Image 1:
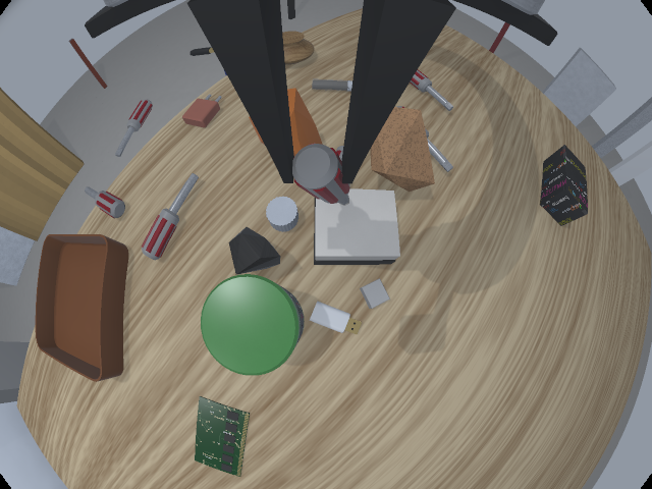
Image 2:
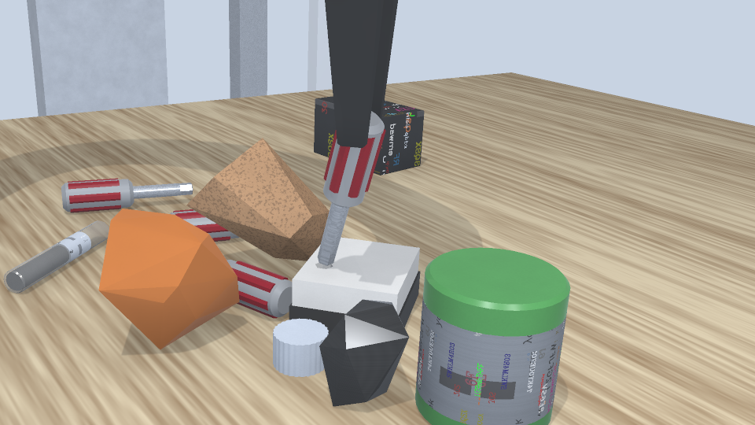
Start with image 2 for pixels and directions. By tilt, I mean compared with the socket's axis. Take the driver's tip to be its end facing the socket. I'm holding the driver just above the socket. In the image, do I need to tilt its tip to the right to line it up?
Yes
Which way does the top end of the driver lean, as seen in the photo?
Right
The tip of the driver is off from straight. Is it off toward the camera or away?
away
